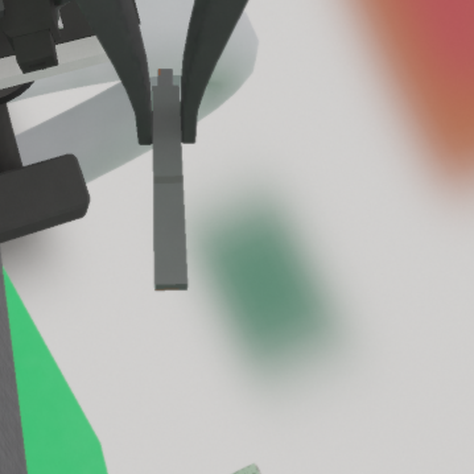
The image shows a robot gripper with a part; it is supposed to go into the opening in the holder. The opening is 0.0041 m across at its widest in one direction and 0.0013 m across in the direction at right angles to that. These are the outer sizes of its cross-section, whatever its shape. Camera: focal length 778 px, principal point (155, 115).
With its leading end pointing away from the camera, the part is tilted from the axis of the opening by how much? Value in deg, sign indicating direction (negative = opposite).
-1.0
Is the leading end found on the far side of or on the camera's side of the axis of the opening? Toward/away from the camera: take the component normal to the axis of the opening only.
far side
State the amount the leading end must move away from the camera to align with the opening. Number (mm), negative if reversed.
-8.7
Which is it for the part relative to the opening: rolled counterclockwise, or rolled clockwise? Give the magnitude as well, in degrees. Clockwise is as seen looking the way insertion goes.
Unclear from this view: probably between 25.0 degrees clockwise and 12.0 degrees counterclockwise. A closer look or another angle would help.
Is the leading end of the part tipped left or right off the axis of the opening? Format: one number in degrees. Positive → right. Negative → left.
11.6
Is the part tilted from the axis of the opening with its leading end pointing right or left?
right
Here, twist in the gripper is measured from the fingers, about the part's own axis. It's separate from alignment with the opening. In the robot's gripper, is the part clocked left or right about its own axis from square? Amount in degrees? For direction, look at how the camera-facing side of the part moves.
Can't tell exactly from this view: probably between 15.0 degrees left and 23.0 degrees right. A closer look or another angle would help.
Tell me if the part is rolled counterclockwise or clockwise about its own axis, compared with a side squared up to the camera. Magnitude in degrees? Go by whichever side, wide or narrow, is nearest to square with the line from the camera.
Hard to tell from this view: somewhere between 22.0 degrees clockwise and 15.0 degrees counterclockwise. I'd look again from closer, or from another side.
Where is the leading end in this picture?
(165, 69)
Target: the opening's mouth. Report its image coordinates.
(38, 64)
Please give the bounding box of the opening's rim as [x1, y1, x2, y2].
[29, 61, 47, 67]
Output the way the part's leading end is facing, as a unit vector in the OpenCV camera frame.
[-0.02, -0.91, 0.41]
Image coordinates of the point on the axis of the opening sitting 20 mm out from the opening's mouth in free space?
(52, 145)
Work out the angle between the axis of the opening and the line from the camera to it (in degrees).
59.4 degrees
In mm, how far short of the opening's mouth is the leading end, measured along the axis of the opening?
3.3 mm
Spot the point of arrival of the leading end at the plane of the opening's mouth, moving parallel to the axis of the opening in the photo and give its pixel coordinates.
(162, 57)
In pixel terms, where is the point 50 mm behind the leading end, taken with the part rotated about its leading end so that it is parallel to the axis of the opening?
(219, 277)
